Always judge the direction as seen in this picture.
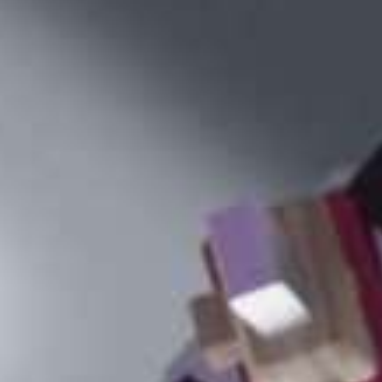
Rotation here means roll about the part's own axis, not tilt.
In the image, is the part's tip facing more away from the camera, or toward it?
Toward
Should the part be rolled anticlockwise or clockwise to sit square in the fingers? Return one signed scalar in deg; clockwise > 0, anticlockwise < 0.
-30.8
